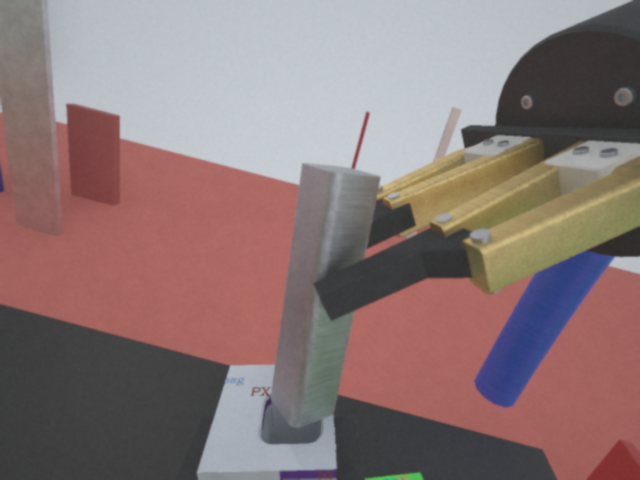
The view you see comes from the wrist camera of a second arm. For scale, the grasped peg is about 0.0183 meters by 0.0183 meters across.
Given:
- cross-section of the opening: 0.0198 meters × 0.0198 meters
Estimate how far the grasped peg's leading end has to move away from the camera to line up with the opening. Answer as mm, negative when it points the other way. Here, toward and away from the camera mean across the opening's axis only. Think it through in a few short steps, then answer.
Tip at (302, 402), opening at (291, 415)
Gap along the axis ≈ 1.9 mm
Pushed straight in, it lands at (302, 406)
Its miss has a component of 8.3 px away from the camera
Scale that way ≈ 2.4 px/mm
Offset = 8.3 / 2.4 = 3.5 mm
=> -3.5
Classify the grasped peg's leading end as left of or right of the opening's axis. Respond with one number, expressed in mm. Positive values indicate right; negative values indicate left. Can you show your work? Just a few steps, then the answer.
Tip at (302, 402), opening at (291, 415)
Gap along the axis ≈ 1.9 mm
Pushed straight in, it lands at (302, 406)
Its miss has a component of 11.3 px right
Scale that way ≈ 2.92 px/mm
Offset = 11.3 / 2.92 = 3.9 mm
=> 3.9
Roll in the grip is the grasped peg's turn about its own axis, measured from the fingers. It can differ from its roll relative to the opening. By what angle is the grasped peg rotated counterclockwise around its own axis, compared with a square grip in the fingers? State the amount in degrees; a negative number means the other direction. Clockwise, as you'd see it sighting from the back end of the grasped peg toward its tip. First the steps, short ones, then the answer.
Across its tip, its midline runs from (278, 410) to (324, 394)
Square in the fingers, that would run from (276, 404) to (327, 400)
So it's rolled about 18° counterclockwise
=> 18
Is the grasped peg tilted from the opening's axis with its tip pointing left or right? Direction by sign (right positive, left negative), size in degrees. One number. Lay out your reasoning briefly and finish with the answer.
Tip at (302, 402)
50 mm back along its center line: (324, 269)
If it were straight, that would be at (298, 274)
The difference has a component of 27.4 px right
At about 3.33 px/mm, that's 27.4 / 3.33 = 8.2 mm
Its back end leans asin(8.2 / 50) = 9° that way, so its tip points left
=> -9
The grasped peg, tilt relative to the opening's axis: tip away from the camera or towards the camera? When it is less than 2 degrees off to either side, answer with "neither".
Towards
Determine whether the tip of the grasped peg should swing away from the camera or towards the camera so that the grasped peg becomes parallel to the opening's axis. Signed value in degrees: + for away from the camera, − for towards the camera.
5
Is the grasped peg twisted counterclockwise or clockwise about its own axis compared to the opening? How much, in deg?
Counterclockwise, 32 degrees
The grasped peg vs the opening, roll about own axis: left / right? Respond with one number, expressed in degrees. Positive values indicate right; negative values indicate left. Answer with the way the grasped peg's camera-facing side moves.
32
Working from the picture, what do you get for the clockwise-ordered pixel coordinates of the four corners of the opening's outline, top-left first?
(266, 393), (320, 392), (321, 441), (258, 443)
